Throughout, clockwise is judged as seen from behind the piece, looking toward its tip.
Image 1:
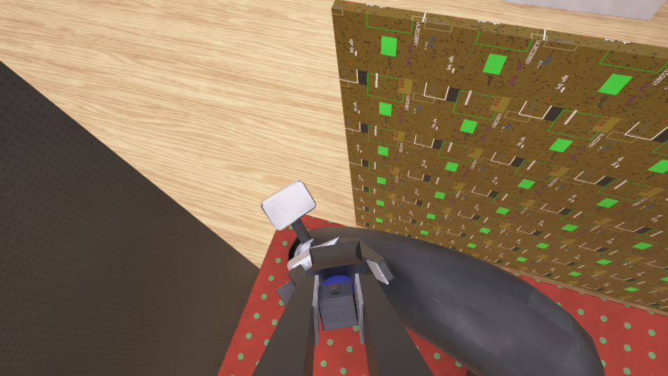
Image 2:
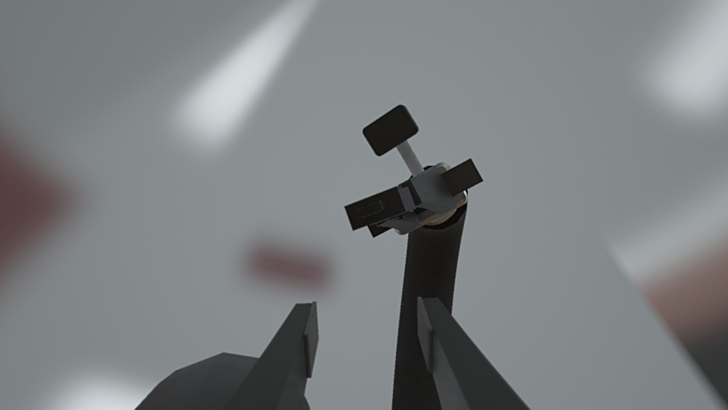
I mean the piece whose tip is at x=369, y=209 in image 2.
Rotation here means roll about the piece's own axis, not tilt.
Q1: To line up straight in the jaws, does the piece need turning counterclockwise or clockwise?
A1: Clockwise
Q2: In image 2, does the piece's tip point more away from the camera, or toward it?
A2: Toward
